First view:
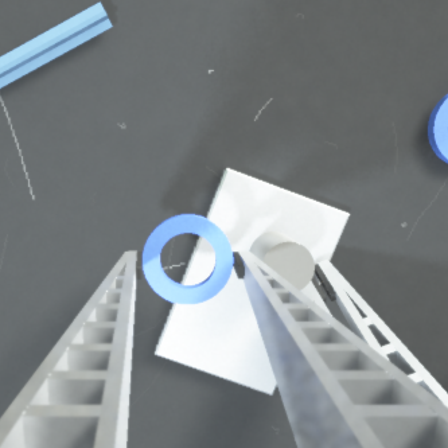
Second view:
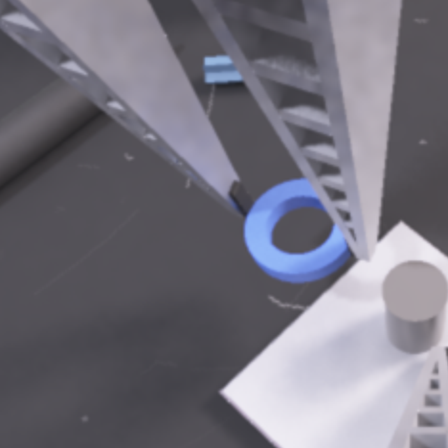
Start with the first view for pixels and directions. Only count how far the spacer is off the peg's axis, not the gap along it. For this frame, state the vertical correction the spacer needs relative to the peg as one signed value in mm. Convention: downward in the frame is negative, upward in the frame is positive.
-3.5 mm

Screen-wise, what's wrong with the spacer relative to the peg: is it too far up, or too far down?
It's too far up on the screen.

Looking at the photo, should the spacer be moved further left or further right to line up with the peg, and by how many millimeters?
Further right, 32.5 mm

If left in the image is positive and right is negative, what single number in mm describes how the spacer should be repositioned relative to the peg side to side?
-32.5 mm

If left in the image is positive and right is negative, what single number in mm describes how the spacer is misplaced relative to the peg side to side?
+32.5 mm

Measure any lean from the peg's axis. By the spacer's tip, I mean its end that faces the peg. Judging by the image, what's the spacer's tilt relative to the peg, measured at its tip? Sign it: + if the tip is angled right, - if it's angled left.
4°
